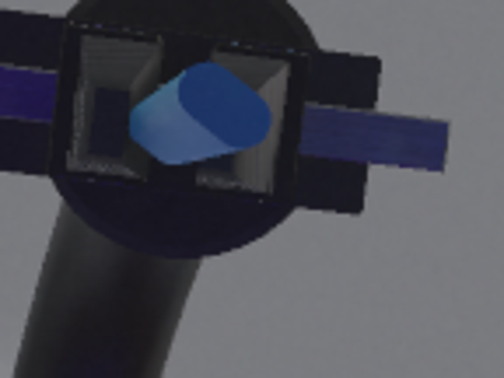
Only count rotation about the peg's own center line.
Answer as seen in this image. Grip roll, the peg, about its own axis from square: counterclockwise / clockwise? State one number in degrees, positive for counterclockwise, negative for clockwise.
-31
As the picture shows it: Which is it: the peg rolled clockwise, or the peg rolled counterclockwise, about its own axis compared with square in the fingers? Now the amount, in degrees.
clockwise, 31 degrees
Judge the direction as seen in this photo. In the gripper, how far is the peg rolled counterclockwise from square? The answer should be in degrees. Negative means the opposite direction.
-31
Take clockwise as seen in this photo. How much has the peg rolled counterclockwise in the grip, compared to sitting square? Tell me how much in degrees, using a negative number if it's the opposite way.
-31
